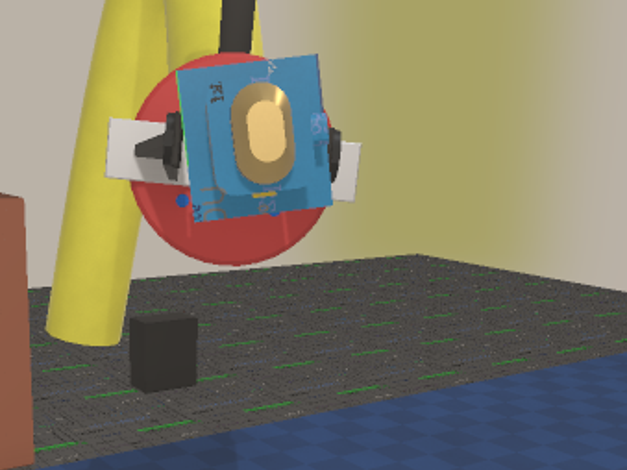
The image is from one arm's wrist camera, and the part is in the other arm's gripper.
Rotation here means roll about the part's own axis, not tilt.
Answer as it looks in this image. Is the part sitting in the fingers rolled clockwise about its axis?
no
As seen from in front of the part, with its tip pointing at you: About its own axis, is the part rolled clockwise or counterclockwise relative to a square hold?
counterclockwise
